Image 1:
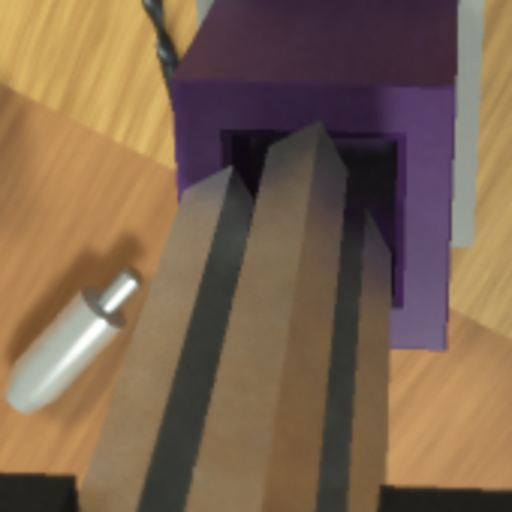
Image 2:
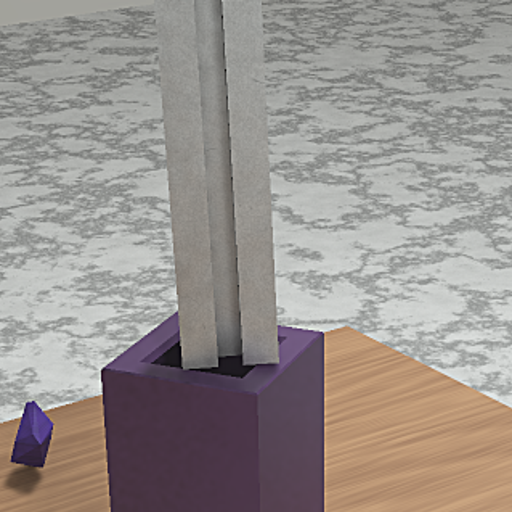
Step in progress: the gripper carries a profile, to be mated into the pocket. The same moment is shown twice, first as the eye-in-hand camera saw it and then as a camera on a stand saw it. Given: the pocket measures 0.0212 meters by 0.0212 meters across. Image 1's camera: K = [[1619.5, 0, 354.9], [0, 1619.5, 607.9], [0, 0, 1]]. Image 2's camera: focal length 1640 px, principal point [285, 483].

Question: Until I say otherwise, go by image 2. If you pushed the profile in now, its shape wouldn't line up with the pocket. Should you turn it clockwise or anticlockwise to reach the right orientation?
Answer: Turn it clockwise.
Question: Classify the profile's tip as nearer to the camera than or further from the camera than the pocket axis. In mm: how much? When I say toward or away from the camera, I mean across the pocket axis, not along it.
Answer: Nearer, 1.4 mm
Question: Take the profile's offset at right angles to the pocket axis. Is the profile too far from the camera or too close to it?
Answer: Too close to the camera, by 1.4 mm.
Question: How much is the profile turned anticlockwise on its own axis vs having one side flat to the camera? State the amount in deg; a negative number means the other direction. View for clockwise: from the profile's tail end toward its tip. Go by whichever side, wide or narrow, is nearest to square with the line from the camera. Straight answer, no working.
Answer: 1
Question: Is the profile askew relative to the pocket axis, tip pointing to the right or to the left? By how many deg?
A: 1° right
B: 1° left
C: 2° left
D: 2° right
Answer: D
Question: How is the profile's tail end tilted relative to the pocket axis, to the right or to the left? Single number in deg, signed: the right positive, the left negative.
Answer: -2
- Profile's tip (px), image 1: [288, 223]
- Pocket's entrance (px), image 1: [314, 221]
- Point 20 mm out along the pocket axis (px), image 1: [301, 279]
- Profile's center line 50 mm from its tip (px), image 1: [259, 390]
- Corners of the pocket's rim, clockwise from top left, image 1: [230, 139], [397, 142], [394, 300], [236, 296]
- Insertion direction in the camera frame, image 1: [0.06, -0.55, 0.83]
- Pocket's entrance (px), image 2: [214, 349]
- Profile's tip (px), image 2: [228, 348]
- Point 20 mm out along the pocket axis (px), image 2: [211, 259]
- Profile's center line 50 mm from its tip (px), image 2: [213, 113]
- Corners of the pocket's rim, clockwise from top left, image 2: [147, 360], [191, 325], [280, 338], [239, 375]
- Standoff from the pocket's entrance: 0.7 mm
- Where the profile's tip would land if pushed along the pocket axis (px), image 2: [228, 351]
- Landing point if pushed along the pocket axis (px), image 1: [289, 221]
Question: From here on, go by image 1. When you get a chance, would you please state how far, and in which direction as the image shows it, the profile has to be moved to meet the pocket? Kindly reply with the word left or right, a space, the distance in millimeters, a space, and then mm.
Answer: right 3.2 mm
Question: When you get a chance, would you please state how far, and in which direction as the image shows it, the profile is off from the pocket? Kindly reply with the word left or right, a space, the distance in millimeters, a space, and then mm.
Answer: left 3.2 mm
